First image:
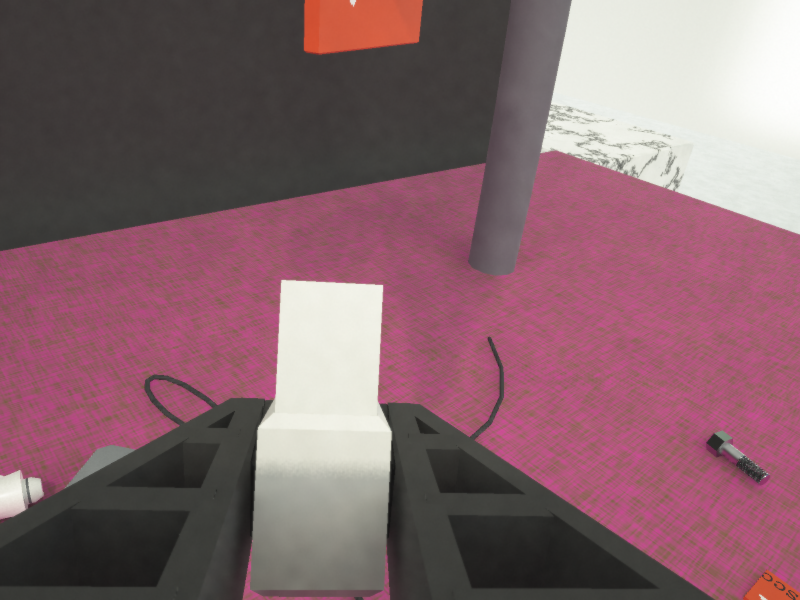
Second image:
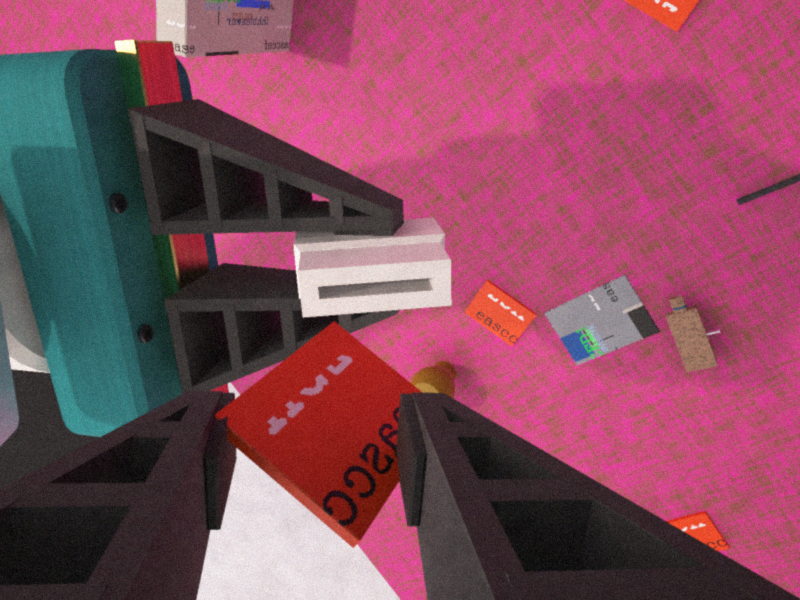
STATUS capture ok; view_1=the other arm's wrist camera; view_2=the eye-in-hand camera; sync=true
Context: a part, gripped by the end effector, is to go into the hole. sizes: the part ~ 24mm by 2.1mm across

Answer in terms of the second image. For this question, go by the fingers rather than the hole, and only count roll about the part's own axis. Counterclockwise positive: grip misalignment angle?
-27.5°
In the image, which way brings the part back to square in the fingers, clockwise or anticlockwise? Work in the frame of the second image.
anticlockwise
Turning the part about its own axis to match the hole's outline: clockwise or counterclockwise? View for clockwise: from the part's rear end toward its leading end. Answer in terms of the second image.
counterclockwise
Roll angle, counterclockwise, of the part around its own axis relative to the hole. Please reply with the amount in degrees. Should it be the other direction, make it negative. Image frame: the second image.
-34.6
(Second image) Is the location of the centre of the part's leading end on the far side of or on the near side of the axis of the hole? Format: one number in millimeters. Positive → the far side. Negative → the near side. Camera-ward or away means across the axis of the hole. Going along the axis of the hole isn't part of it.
+2.9
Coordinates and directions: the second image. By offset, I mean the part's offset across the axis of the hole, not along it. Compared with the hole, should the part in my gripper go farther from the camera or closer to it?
It should go closer to the camera.
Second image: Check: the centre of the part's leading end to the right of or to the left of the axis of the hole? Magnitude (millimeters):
left, 1.2 mm
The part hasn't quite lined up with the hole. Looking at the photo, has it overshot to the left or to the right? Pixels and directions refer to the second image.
It has overshot to the left.
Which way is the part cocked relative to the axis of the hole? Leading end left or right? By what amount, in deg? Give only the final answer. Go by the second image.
right, 28.9 degrees
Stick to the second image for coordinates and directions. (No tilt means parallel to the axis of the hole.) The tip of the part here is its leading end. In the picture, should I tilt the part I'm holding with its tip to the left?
Yes
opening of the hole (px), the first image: (332, 285)
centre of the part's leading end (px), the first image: (367, 47)
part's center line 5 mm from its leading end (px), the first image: (370, 5)
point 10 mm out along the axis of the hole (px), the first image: (336, 209)
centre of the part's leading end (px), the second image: (386, 368)
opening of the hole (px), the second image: (376, 288)
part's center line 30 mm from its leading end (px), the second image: (291, 472)
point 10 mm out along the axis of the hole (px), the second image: (380, 305)
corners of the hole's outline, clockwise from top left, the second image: (317, 286), (433, 277), (433, 290), (319, 299)
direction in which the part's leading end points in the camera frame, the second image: [0.40, -0.34, 0.85]
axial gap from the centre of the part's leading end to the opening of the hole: 31.3 mm
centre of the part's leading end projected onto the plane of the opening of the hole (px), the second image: (373, 302)
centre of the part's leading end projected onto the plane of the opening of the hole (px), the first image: (355, 286)
